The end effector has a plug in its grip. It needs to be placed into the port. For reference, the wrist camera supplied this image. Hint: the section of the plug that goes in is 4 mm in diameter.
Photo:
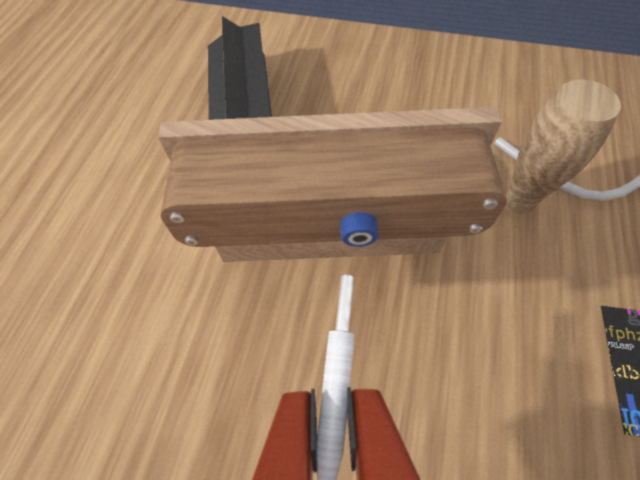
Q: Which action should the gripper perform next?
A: Tilt the plug's rear end 10 degrees right and 8 degrees towards the camera, pivoting on its tip. Move the plug 5 mm right and 6 mm towards the camera. Then guide it straight in.
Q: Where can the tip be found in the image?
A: (347, 275)
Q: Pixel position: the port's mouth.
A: (360, 238)
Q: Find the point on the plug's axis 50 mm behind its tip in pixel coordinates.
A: (329, 453)
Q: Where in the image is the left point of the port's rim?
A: (352, 239)
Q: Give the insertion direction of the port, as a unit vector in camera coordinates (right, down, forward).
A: [-0.03, -0.87, 0.49]
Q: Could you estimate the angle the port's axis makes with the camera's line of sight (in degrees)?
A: 61 degrees
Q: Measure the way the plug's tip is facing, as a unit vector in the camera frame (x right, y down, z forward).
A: [0.12, -0.93, 0.35]
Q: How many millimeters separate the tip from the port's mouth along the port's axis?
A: 9 mm
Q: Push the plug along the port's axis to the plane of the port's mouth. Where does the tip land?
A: (346, 249)
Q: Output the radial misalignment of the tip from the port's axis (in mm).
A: 8 mm
